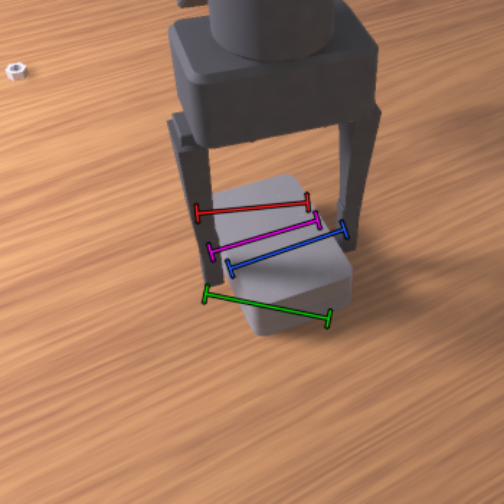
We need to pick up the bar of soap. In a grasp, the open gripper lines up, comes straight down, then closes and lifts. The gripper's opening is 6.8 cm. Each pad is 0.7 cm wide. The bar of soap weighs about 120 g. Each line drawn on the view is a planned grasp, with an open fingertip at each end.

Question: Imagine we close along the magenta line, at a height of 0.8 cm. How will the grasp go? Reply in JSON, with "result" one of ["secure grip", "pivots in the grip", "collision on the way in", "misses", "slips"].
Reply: {"result": "secure grip"}
